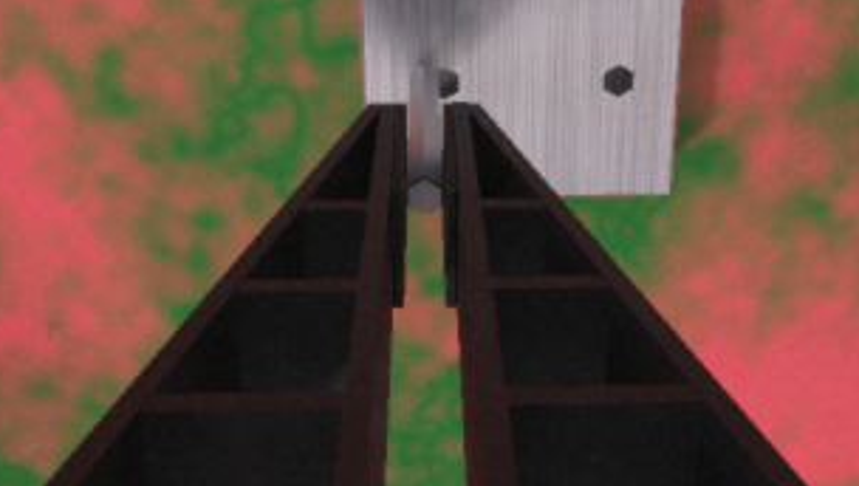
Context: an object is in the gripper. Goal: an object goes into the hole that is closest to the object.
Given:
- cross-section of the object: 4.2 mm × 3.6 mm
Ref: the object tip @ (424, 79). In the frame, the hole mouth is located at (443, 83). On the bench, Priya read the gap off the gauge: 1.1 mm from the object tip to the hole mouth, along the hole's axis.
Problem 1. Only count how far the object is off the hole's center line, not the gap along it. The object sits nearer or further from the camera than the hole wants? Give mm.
Nearer, 1.0 mm.

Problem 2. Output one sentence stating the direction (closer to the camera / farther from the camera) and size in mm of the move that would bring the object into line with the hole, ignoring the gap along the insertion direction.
Move it 1.0 mm farther from the camera.

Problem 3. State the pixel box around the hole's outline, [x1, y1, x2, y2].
[428, 67, 459, 98]

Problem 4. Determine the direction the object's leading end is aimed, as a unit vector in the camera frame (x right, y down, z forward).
[-0.05, -0.33, 0.94]

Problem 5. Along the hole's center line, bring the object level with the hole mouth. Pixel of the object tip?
(424, 76)

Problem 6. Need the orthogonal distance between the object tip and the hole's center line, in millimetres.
2.7 mm
